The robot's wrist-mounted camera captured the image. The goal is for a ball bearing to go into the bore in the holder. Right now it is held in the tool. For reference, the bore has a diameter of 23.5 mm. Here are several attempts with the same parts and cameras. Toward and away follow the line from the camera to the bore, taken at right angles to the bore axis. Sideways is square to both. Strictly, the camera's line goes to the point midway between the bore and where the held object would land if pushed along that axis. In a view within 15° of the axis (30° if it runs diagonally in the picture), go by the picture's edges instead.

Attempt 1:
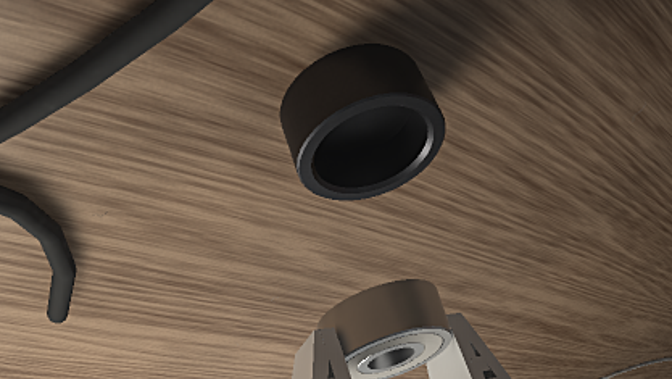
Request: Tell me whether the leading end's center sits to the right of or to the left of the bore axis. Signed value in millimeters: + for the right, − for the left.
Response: -9.1
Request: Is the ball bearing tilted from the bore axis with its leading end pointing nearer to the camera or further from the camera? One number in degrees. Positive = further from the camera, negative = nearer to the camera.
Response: -1
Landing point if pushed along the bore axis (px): [338, 189]
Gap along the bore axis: 27.3 mm

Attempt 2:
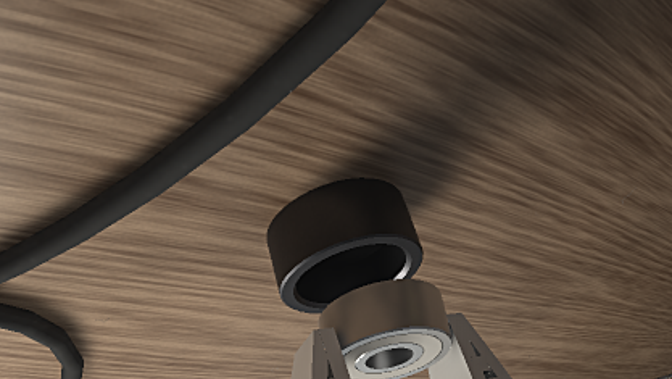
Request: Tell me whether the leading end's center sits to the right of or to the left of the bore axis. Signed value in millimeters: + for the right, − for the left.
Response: 3.3
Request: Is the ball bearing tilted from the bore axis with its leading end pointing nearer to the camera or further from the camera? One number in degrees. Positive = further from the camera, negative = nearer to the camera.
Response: 3
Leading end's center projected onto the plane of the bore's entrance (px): [362, 252]
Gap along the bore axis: 12.5 mm

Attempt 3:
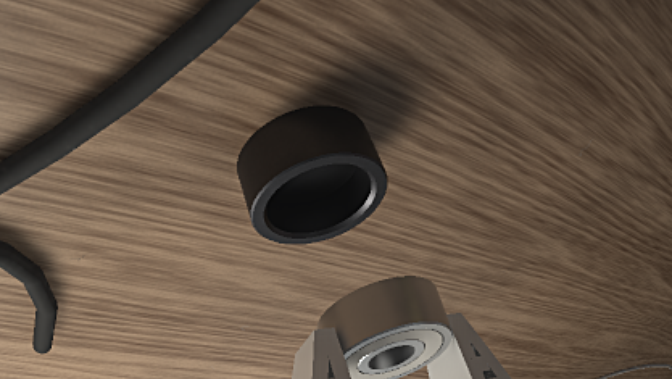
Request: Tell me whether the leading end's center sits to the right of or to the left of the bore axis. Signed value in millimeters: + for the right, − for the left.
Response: 3.8
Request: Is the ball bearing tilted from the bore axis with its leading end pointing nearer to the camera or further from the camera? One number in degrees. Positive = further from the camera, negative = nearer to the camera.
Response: 2
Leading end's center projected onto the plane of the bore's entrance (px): [332, 182]
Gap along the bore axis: 29.6 mm

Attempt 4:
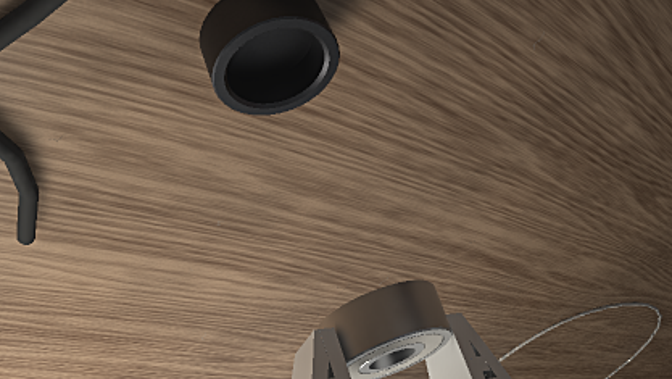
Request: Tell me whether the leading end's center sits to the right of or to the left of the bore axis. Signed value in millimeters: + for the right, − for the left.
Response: 2.0
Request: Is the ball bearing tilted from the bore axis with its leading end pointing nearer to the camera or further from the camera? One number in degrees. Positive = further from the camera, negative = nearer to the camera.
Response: -3
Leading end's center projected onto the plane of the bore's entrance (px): [286, 69]
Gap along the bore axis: 60.8 mm

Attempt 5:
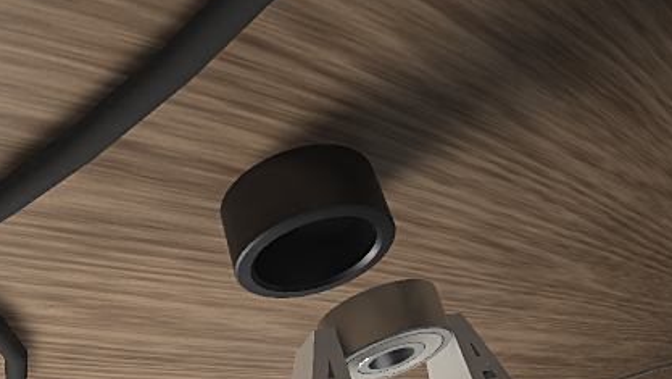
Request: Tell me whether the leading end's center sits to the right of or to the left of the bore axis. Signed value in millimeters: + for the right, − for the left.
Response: 7.4
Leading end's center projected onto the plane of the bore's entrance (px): [359, 259]
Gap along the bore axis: 11.1 mm

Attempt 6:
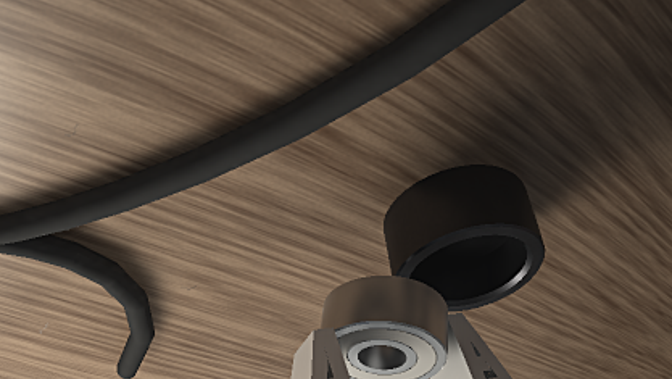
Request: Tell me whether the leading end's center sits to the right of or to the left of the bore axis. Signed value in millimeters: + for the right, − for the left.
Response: -17.4
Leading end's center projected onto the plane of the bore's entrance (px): [380, 281]
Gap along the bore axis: 6.6 mm

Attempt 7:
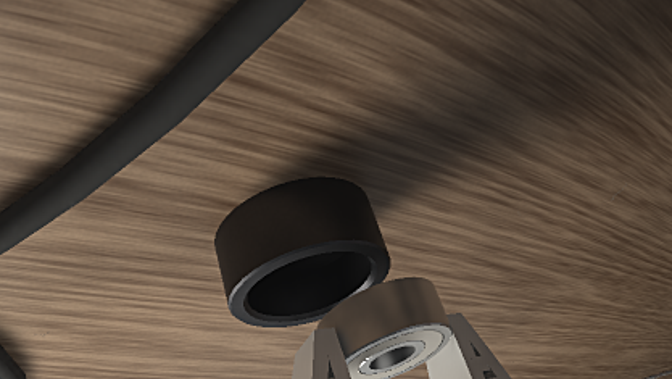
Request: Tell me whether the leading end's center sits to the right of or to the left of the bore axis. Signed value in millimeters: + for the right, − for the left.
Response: 10.1
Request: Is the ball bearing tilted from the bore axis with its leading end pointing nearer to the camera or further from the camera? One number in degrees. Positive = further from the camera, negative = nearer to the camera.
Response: 0
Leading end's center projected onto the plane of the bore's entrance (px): [366, 282]
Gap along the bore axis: 6.3 mm

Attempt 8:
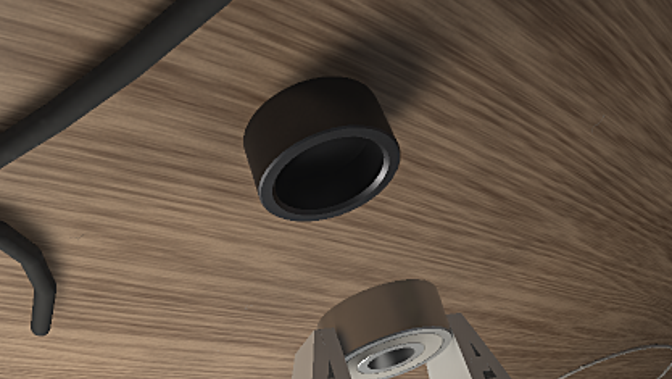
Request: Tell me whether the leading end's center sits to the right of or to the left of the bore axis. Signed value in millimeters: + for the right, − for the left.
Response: 0.0
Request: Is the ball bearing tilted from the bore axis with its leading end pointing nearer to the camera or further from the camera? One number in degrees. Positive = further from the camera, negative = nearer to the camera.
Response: 0
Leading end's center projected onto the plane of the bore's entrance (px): [331, 178]
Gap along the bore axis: 29.9 mm
